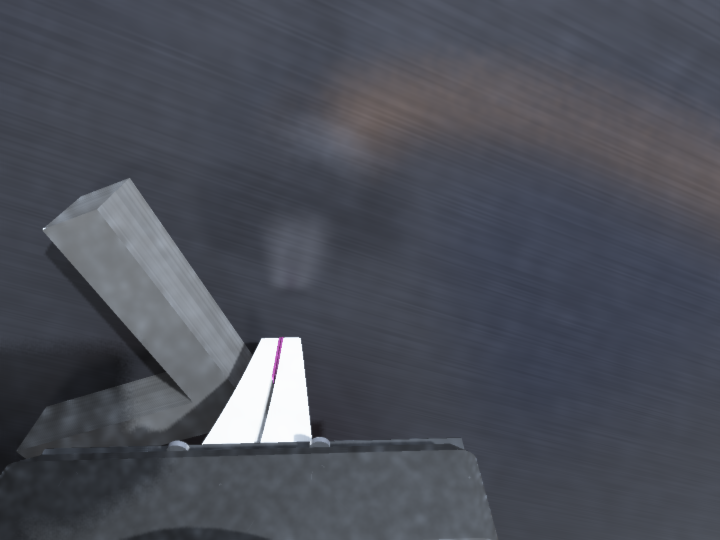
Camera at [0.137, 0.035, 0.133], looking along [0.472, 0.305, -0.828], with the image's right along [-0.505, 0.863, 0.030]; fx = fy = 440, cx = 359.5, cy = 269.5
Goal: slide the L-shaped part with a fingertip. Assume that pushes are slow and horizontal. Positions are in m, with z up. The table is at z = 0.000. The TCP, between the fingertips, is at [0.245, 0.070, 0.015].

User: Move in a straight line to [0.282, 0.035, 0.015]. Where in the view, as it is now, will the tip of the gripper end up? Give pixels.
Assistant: [156, 372]

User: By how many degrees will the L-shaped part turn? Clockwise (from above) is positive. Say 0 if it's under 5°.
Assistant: 0

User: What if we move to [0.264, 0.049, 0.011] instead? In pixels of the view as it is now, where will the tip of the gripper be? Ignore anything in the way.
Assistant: [211, 347]

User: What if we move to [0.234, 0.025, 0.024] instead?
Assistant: [160, 286]

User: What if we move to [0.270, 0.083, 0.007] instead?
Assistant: [288, 378]

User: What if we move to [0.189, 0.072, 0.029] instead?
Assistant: [370, 247]
